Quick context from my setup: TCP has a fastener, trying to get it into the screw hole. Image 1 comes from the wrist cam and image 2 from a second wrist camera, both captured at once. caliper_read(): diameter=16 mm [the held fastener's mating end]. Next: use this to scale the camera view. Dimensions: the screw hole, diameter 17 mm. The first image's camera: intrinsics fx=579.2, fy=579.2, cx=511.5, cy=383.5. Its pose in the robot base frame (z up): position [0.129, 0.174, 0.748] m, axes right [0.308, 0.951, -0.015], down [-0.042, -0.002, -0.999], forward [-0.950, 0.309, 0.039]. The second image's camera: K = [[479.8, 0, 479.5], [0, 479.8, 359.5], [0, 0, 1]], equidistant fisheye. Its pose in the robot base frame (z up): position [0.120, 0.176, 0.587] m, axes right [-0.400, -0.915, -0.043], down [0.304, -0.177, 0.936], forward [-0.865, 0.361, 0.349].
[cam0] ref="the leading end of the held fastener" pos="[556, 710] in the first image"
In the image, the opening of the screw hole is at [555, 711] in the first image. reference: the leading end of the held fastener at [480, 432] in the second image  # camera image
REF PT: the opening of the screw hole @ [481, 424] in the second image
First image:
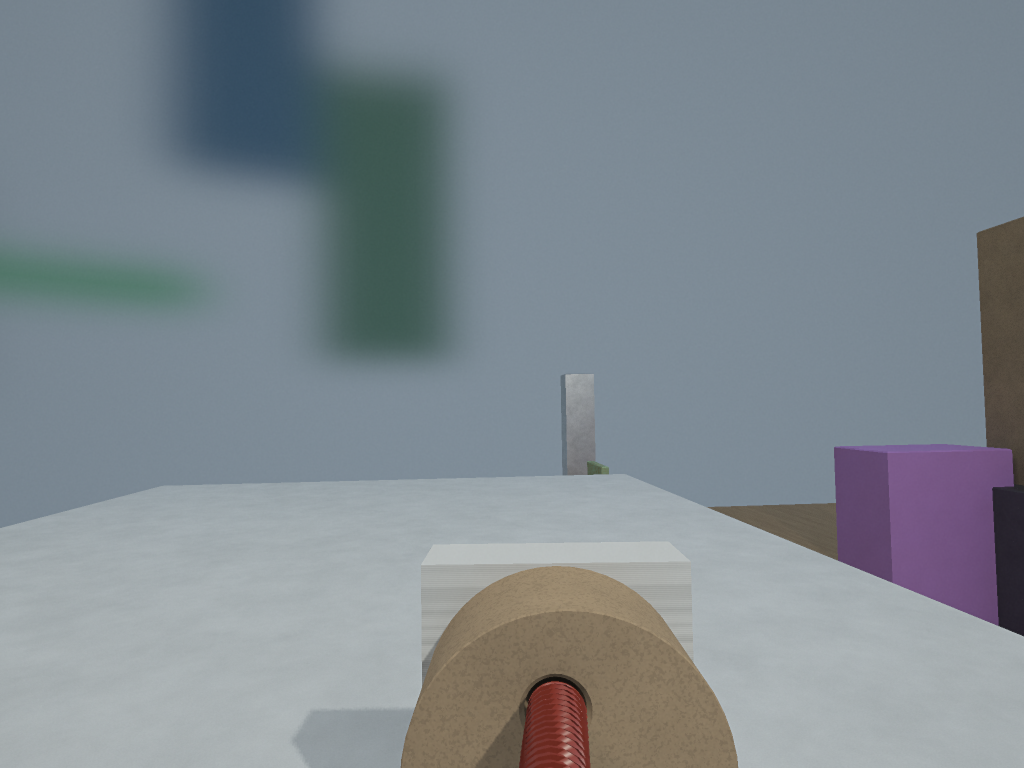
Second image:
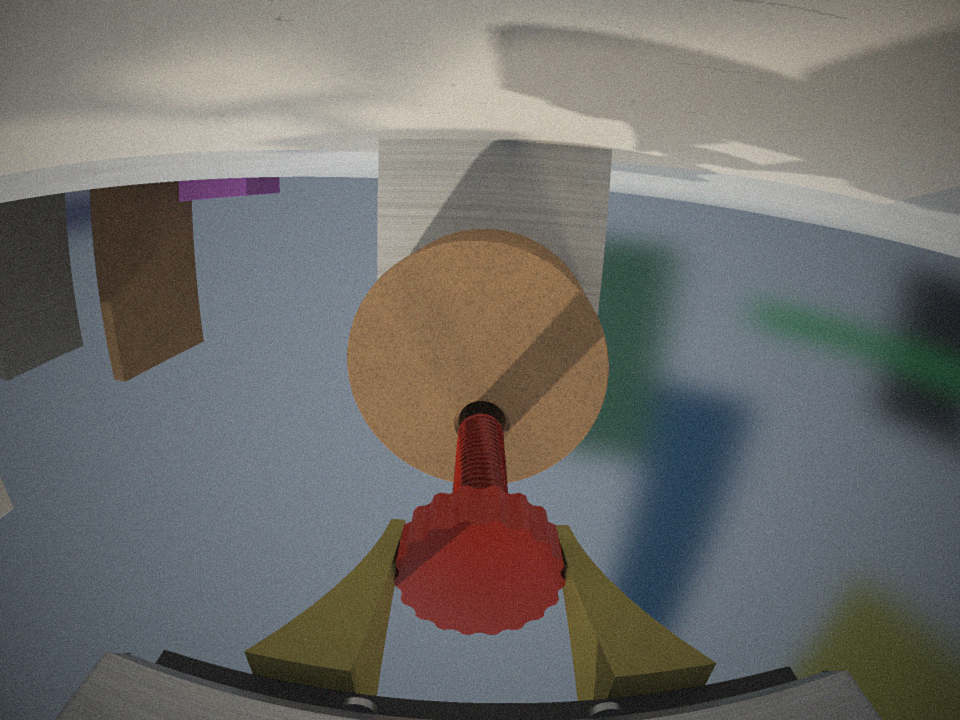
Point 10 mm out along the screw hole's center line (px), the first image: [558, 732]
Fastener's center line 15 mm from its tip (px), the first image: [555, 743]
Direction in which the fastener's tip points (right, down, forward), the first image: [0.09, 0.03, 1.00]
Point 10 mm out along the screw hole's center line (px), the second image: [479, 438]
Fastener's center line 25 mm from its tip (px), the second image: [480, 472]
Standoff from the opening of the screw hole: 3.0 mm
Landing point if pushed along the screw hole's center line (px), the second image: [481, 428]
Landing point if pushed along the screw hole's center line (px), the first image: [555, 704]

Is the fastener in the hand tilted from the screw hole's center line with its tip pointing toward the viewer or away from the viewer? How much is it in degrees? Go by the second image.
Away, 1 degree

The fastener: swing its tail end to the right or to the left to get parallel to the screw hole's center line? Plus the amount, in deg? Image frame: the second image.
Left, 5 degrees

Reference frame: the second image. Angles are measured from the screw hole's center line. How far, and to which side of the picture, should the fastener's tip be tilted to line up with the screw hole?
5° to the right

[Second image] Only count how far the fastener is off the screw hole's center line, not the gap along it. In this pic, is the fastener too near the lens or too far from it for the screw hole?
Too far

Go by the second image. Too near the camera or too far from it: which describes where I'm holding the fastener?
Too far from it.
